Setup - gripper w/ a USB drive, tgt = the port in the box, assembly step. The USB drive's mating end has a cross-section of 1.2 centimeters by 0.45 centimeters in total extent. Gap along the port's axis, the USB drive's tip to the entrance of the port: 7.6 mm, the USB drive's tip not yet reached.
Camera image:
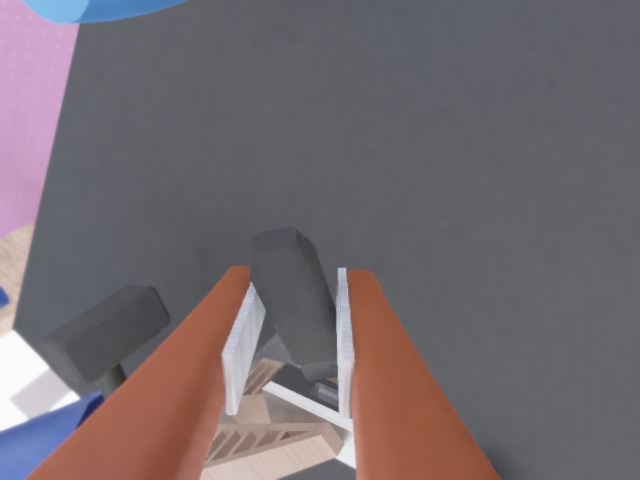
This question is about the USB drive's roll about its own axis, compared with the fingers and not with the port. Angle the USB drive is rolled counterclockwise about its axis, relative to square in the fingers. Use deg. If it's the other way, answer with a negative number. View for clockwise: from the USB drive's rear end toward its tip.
3

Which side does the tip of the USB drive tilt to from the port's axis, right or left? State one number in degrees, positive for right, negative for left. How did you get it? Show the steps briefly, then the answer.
Tip at (328, 371)
30 mm back along its center line: (299, 302)
If it were straight, that would be at (317, 283)
The difference has a component of 19.2 px left
At about 4.22 px/mm, that's 19.2 / 4.22 = 4.5 mm
Its rear end leans asin(4.5 / 30) = 9° that way, so its tip points right
Answer: 9

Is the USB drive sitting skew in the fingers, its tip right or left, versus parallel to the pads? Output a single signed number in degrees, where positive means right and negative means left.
14

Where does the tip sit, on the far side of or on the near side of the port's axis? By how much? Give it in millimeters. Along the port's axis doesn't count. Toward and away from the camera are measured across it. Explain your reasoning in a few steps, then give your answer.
Tip at (328, 371), port at (331, 395)
Gap along the axis ≈ 7.6 mm
Pushed straight in, it lands at (330, 390)
Its miss has a component of 5.7 px to the far side
Scale that way ≈ 2.86 px/mm
Offset = 5.7 / 2.86 = 2.0 mm
Answer: Far side, 2.0 mm

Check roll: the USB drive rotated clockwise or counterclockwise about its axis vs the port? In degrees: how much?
Counterclockwise, 32°

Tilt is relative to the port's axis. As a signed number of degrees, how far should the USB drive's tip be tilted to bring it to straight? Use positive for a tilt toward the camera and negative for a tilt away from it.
+10°

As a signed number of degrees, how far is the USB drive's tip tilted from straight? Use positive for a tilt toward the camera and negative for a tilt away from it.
-10°
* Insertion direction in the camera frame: [0.10, 0.86, 0.49]
